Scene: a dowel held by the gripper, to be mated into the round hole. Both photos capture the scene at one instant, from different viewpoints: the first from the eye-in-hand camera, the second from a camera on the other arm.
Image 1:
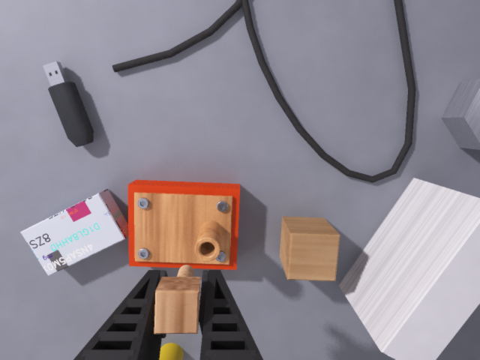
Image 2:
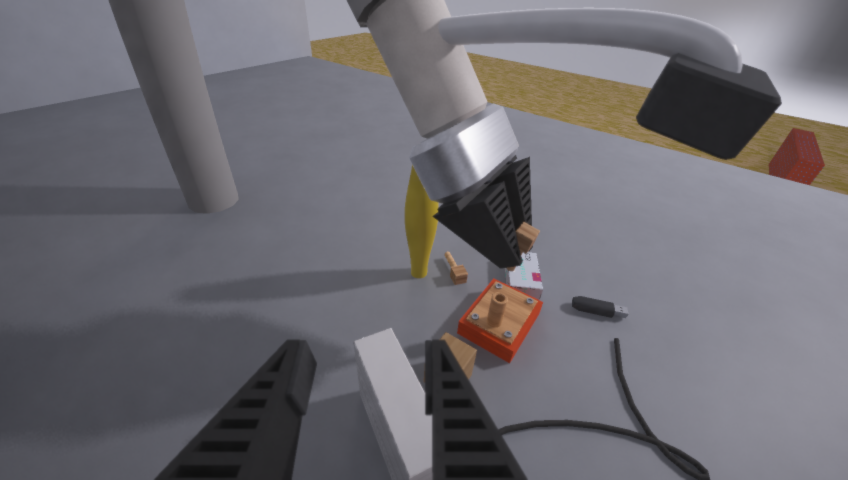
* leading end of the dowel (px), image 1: (186, 272)
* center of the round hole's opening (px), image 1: (207, 249)
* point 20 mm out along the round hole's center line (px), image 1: (203, 267)
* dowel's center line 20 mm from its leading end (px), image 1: (182, 289)
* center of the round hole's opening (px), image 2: (499, 297)
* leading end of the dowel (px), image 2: (510, 268)
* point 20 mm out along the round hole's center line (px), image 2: (504, 278)
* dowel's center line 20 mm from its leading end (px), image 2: (518, 250)
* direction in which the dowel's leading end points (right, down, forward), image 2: [-0.14, 0.68, 0.72]
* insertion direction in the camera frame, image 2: [-0.05, 0.79, 0.61]
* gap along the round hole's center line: 26.3 mm
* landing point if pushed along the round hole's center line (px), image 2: (504, 293)
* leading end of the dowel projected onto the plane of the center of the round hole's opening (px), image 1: (194, 248)

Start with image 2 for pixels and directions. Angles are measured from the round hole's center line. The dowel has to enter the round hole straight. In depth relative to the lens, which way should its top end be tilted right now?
Away from the lens

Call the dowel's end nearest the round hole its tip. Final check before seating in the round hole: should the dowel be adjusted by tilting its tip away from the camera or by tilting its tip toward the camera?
It should be adjusted by tilting its tip 6° toward the camera.

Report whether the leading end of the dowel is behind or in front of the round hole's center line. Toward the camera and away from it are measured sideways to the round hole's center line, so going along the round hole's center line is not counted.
behind

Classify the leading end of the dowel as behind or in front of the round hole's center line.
behind

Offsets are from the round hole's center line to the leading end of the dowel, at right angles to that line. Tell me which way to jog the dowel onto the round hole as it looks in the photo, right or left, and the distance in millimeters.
Left, 2.4 millimeters

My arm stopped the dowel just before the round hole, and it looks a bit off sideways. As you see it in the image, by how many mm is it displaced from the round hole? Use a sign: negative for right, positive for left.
-2.4 mm
